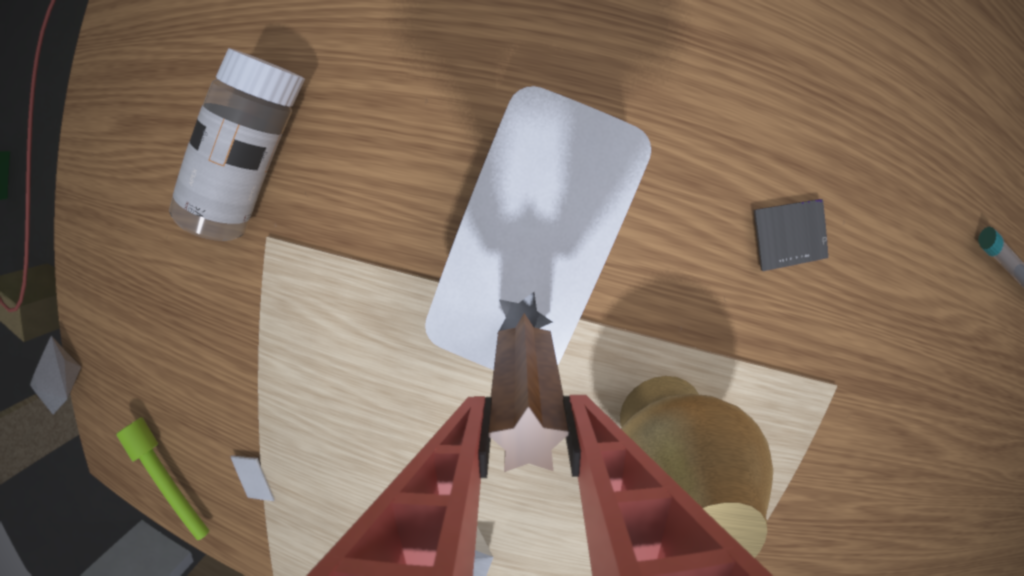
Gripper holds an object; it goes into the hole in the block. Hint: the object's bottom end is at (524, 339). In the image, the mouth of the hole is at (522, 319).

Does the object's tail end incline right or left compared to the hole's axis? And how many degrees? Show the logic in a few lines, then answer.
Tip at (524, 339)
50 mm back along its center line: (528, 443)
If it were straight, that would be at (499, 430)
The difference has a component of 31.4 px right
At about 5.76 px/mm, that's 31.4 / 5.76 = 5.5 mm
Its tail end leans asin(5.5 / 50) = 6° that way, so its tip points left
Answer: Right, 6°
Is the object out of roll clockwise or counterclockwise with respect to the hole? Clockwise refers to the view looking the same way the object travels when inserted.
Counterclockwise
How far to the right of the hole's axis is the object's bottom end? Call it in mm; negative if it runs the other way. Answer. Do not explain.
+2.1
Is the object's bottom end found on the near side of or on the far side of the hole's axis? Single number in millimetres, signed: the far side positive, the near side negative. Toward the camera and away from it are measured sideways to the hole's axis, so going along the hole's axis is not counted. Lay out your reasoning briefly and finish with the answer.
Tip at (524, 339), hole at (522, 319)
Gap along the axis ≈ 7.4 mm
Pushed straight in, it lands at (526, 331)
Its miss has a component of 10.2 px to the far side
Scale that way ≈ 3.29 px/mm
Offset = 10.2 / 3.29 = 3.1 mm
Answer: +3.1
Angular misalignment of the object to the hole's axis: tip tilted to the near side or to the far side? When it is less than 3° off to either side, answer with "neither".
neither
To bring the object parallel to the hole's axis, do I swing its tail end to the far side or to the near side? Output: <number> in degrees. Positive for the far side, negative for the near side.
-1
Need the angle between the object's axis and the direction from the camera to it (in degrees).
22°
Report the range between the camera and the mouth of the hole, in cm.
13.1 cm
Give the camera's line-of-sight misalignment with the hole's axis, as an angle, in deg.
17°
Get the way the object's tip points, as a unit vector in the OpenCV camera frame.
[0.00, -0.28, 0.96]
